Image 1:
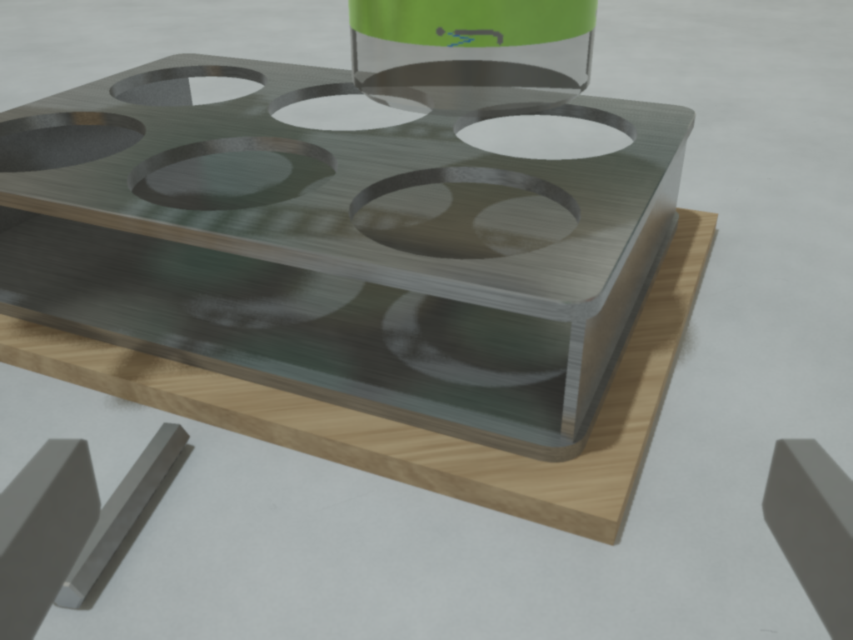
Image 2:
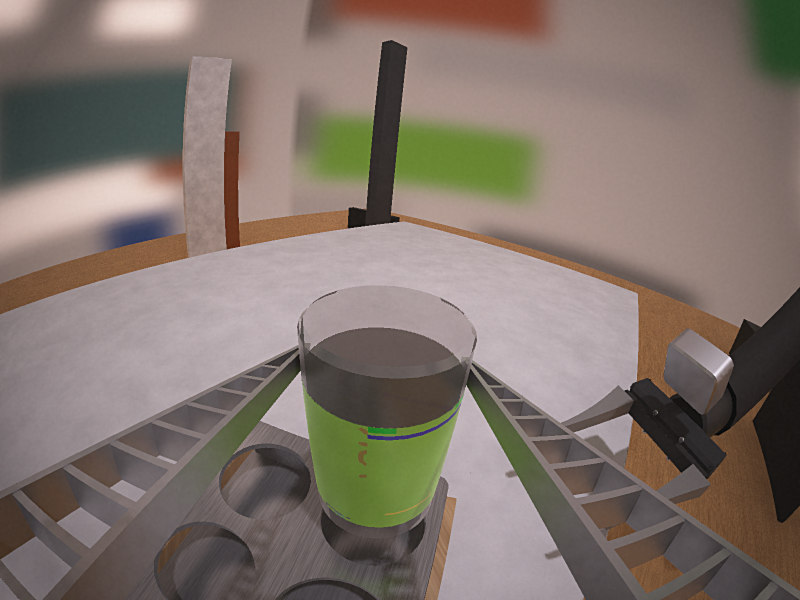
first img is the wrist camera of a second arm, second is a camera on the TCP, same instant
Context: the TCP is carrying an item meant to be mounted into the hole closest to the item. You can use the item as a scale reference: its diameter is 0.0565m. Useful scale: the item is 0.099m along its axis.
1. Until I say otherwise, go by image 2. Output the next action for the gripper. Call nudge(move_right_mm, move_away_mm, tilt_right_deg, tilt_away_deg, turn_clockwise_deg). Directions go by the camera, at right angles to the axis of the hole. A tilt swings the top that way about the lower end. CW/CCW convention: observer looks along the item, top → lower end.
nudge(0.0, -1.0, 0, 0, 0)
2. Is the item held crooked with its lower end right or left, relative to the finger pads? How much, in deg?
right, 0.5°
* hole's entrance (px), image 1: [464, 207]
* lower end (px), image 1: [470, 85]
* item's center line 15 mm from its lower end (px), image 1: [471, 19]
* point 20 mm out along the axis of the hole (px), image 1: [465, 132]
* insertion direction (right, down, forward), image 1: [0.01, 0.86, 0.51]
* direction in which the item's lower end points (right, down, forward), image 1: [0.00, 0.86, 0.51]
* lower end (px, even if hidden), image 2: [375, 490]
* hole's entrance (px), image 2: [373, 519]
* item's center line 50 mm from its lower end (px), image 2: [380, 425]
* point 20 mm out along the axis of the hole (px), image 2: [374, 503]
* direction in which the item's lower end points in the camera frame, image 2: [-0.09, 0.91, 0.41]
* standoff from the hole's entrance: 32 mm
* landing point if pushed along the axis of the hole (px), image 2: [373, 517]
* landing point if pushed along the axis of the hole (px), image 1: [467, 207]
